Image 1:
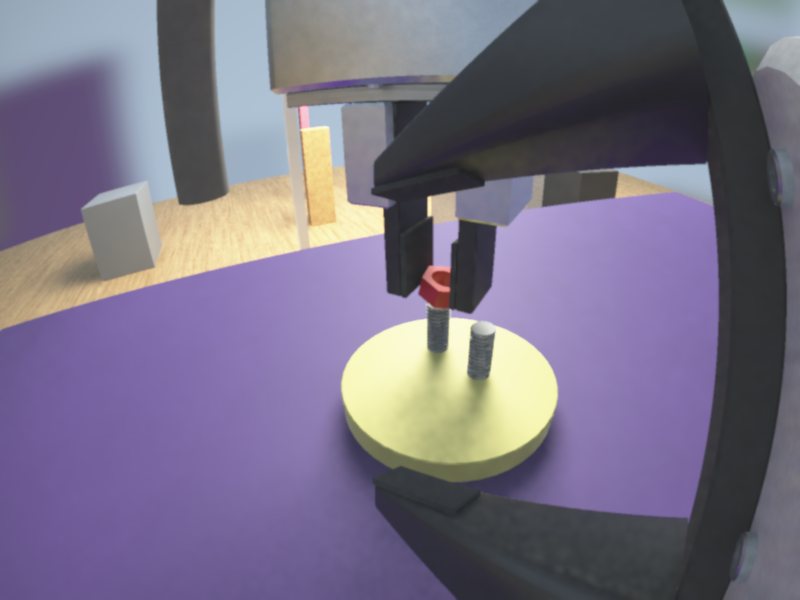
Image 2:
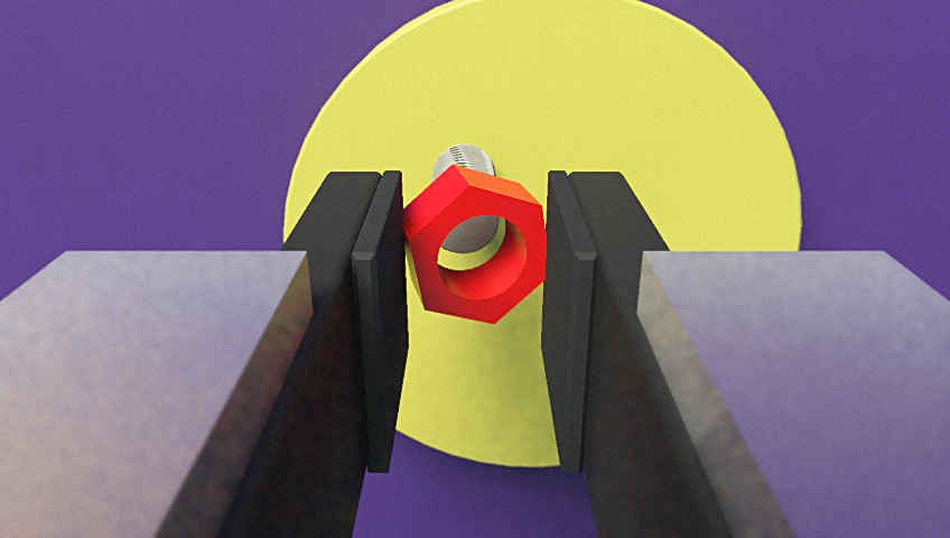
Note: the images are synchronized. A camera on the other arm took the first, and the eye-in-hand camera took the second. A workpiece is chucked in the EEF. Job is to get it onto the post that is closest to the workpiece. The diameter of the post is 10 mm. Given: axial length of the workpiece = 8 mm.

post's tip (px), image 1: [438, 303]
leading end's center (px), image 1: [439, 295]
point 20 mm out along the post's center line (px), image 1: [439, 258]
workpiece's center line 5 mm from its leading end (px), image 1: [442, 285]
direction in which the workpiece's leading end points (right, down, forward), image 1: [-0.19, 0.77, 0.62]
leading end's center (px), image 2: [464, 231]
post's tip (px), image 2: [462, 221]
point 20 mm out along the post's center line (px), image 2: [459, 286]
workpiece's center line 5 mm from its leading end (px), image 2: [475, 246]
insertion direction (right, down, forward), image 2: [0.00, -0.41, 0.91]
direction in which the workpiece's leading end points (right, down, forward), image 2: [-0.26, -0.42, 0.87]
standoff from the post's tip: 3.8 mm
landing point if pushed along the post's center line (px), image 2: [465, 220]
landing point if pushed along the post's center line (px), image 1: [439, 303]

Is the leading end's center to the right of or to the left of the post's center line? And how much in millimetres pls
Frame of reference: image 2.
right, 0.3 mm

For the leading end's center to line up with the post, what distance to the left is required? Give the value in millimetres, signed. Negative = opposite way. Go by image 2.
0.3

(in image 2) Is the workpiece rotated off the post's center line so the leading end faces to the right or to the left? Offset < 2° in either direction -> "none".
left

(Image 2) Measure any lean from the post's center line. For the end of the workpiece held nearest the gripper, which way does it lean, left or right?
right

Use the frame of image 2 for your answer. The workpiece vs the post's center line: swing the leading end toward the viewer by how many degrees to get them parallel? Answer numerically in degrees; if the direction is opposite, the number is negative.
-1

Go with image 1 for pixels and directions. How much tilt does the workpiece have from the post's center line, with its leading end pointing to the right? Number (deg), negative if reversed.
-13

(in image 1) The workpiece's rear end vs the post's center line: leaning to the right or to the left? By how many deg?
right, 13°
